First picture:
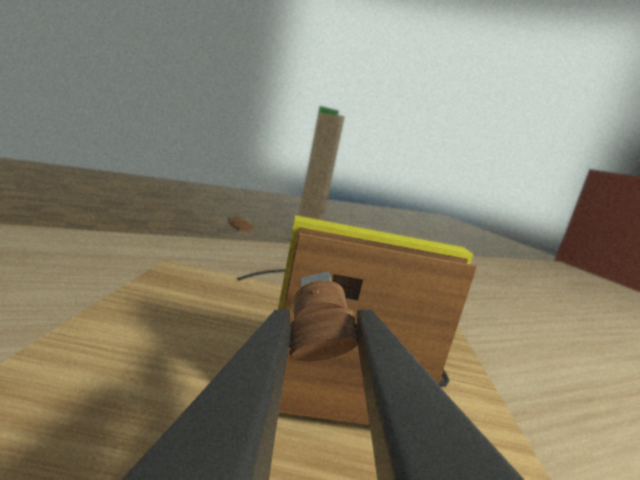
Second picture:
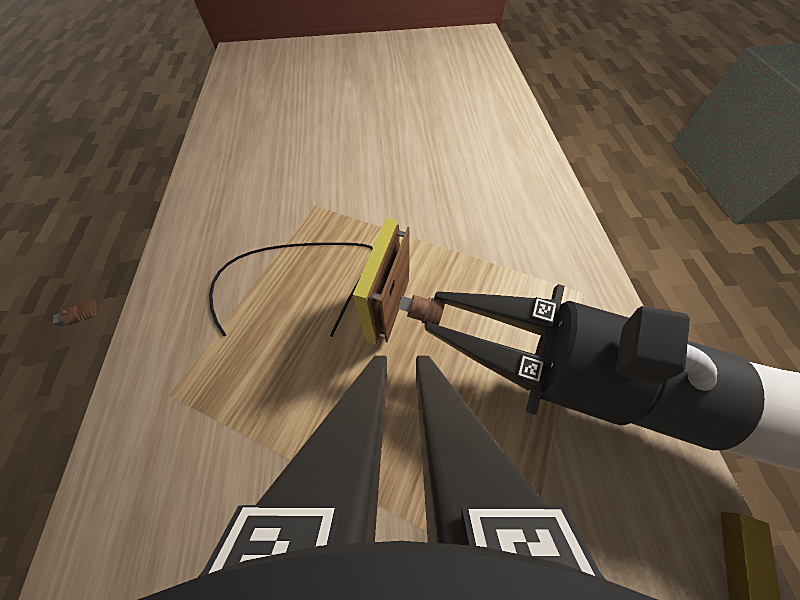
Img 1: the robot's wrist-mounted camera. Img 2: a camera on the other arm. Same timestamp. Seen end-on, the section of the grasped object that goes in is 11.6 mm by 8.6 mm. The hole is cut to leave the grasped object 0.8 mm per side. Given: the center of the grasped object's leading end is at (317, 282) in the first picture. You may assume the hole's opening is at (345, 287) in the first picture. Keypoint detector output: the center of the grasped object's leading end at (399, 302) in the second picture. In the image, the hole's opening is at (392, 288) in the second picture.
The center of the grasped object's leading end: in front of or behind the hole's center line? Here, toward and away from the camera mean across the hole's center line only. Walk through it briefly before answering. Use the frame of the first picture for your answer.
The first picture: tip at (317, 282), hole at (345, 287)
The second picture: tip at (399, 302), hole at (392, 288)
Let g be the gap along the axis, d the offset away from the first picture's camera, and s the offset to the right in the first picture
s ≈ -11.5 mm
In the first picture it looks -5.1 mm out along the axis: 0.39 g + 0.92 d + 0.08 s = -5.1
In the second picture it looks 8.9 mm out along the axis: 0.98 g + 0.19 d + 0.03 s = 8.9
Solving: g = 11.2 mm, d = -9.3 mm
So: in front

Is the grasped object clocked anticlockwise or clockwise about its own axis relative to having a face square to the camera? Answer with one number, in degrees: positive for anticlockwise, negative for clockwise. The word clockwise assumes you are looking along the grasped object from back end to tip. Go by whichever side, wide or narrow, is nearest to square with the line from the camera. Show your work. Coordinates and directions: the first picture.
Across its tip, its midline runs from (304, 285) to (330, 279)
Square to the camera, that would run from (304, 283) to (330, 280)
So it's rolled about 9° anticlockwise
So: 9

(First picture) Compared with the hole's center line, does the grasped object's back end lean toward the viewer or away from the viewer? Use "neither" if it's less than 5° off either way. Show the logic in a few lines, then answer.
If it were straight, the grasped object would be seen about 22° from end-on
It's seen about 35° from end-on
Its back end leans 35 - 22 = 13° away from the viewer, so its tip points toward the viewer
So: away

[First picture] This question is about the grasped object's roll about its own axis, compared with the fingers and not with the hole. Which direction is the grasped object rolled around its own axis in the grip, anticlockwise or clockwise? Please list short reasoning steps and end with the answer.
Across its tip, its midline runs from (304, 285) to (330, 279)
Square in the fingers, that would run from (304, 282) to (330, 281)
So it's rolled about 13° anticlockwise
So: anticlockwise

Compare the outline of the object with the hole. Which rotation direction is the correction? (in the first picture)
Clockwise

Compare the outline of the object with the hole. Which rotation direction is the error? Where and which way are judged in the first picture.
Counterclockwise
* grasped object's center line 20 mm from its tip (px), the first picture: (320, 314)
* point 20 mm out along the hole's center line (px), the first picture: (351, 307)
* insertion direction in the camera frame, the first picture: [-0.04, -0.27, 0.96]
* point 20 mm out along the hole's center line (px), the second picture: (413, 293)
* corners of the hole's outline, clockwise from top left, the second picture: (394, 279), (394, 285), (390, 297), (389, 291)
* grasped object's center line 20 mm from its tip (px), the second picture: (421, 309)
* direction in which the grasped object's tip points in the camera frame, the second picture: [-0.95, -0.29, -0.08]
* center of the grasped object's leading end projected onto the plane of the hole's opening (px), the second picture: (386, 299)
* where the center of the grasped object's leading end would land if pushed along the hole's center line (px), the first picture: (316, 272)

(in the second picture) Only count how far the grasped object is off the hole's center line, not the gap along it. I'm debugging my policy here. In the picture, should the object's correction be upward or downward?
Upward

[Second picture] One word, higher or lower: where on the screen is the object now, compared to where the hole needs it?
lower
